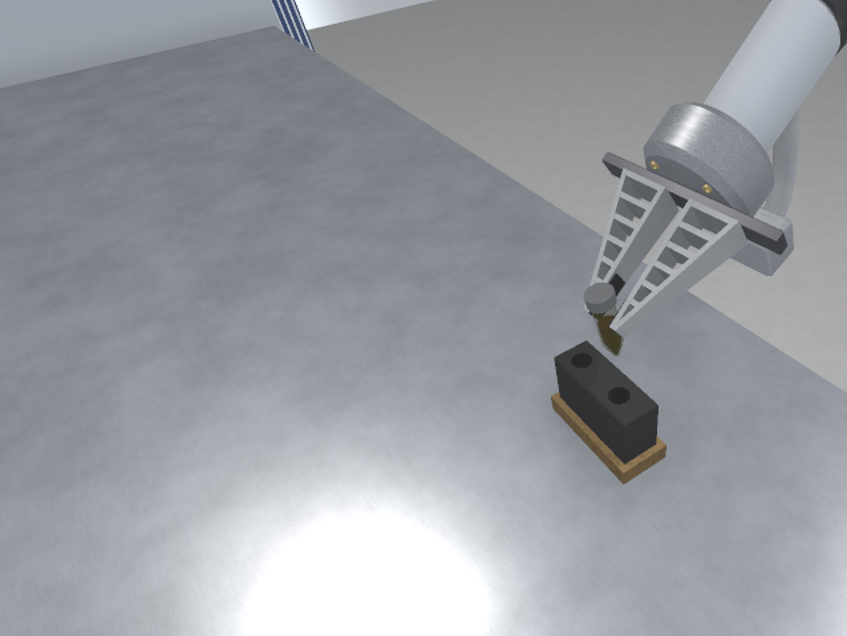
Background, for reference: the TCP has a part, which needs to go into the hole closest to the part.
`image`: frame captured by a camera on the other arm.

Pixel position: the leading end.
(616, 354)
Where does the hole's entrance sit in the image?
(619, 395)
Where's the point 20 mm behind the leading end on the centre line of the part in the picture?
(609, 329)
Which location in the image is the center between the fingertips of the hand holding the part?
(603, 323)
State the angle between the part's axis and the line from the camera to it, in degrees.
45
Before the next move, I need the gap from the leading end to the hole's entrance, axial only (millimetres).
34.2
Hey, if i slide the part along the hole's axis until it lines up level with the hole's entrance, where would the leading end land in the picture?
(617, 395)
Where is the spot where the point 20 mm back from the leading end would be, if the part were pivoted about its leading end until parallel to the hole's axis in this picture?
(615, 327)
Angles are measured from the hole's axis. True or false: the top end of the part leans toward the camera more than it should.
True
